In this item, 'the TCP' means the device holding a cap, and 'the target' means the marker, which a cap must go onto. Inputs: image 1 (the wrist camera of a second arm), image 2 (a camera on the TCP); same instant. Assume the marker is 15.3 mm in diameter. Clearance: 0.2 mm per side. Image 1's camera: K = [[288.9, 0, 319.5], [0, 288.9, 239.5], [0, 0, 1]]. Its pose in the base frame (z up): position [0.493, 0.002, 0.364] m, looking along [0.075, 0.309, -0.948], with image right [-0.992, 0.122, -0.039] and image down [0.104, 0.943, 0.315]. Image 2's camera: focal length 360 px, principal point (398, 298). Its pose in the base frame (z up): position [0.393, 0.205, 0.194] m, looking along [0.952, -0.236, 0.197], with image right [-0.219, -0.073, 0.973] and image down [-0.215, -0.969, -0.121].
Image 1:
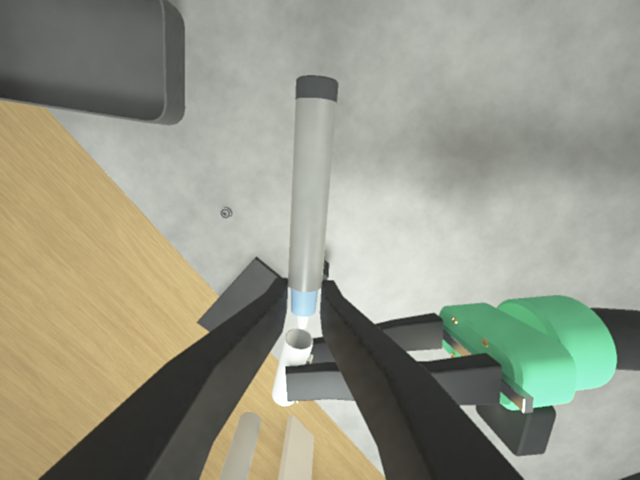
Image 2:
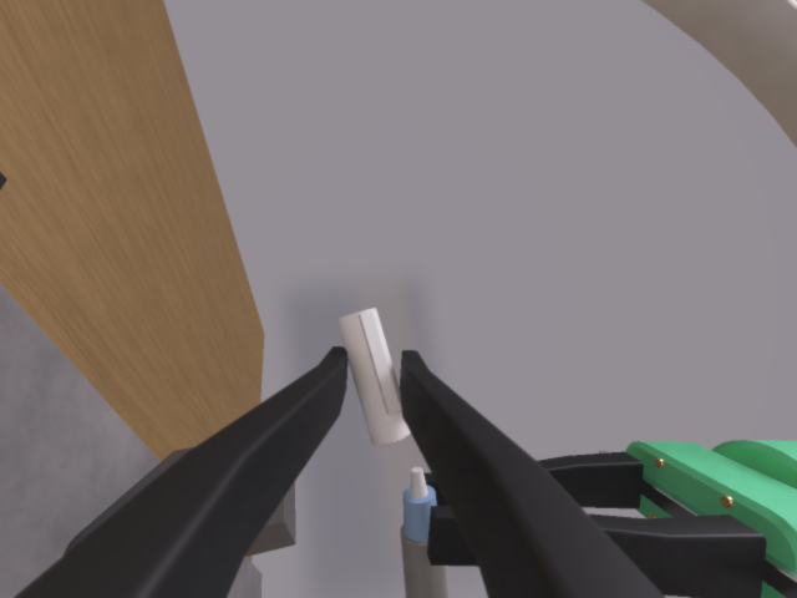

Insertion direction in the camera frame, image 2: [0.08, 1.00, 0.04]
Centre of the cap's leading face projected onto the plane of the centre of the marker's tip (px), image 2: (394, 471)
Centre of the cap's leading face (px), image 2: (391, 437)
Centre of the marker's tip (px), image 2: (417, 469)
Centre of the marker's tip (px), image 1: (302, 326)
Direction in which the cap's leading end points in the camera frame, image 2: [0.29, 0.96, -0.08]
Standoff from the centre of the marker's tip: 15 mm
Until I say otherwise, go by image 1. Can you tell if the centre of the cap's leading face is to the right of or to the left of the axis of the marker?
Left
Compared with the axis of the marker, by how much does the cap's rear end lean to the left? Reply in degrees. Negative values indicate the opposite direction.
8
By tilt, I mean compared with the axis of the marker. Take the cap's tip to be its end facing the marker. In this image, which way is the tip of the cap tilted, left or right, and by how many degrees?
Right, 8 degrees
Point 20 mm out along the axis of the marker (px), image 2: (413, 423)
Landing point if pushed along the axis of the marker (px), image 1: (300, 317)
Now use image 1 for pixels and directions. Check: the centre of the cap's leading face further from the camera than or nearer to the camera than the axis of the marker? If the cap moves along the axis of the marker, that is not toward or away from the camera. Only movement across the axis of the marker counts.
Further
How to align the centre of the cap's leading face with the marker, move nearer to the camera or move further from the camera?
Nearer
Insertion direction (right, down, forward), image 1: [0.07, -0.96, -0.29]
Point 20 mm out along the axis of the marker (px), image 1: (300, 355)
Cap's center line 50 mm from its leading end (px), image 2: (359, 323)
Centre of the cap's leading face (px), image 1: (299, 338)
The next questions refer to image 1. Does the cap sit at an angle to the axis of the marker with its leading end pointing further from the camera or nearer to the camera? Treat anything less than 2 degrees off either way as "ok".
Nearer
